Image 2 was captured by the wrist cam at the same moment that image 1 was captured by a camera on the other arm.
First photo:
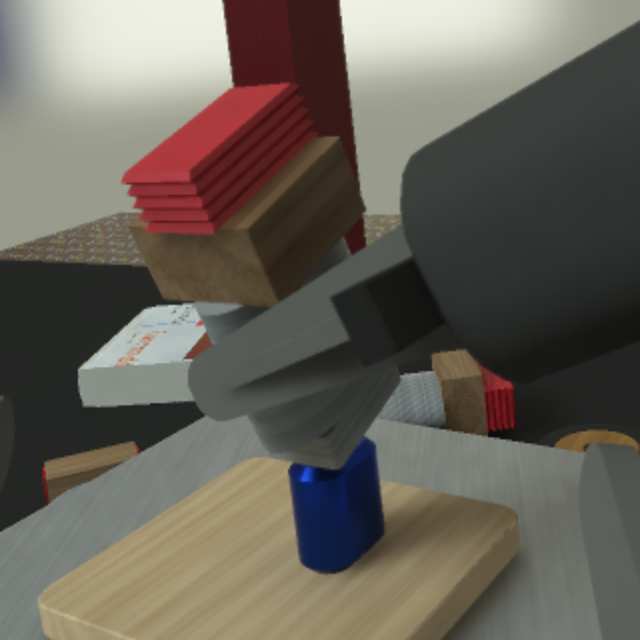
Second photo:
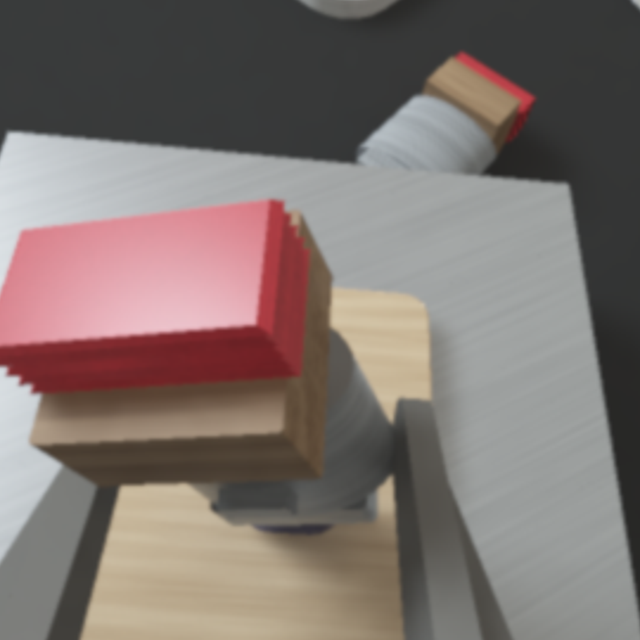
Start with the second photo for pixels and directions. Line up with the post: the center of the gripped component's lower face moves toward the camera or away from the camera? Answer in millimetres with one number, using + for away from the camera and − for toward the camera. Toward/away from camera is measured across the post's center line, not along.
1

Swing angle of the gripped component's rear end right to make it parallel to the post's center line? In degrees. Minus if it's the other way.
20.3

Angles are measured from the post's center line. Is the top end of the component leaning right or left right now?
Left

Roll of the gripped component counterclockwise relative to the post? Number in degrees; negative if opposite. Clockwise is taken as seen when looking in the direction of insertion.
0.0

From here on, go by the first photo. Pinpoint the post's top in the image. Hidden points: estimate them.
[331, 448]

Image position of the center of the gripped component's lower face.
[337, 417]

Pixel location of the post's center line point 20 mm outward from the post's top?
[320, 354]

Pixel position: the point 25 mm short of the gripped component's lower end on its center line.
[294, 319]

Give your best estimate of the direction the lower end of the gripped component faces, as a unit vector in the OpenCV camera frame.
[0.30, 0.86, 0.42]

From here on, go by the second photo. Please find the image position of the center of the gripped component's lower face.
[304, 469]

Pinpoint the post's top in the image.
[297, 470]

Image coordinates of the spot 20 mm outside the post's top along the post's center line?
[305, 435]

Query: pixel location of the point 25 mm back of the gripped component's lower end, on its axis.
[257, 417]

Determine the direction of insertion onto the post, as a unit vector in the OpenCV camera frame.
[-0.10, 0.57, 0.81]

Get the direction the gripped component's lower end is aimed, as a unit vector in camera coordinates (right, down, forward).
[0.25, 0.59, 0.77]

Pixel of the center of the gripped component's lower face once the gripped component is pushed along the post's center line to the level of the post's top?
[301, 480]

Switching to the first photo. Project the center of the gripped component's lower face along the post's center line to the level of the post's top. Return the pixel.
[340, 448]
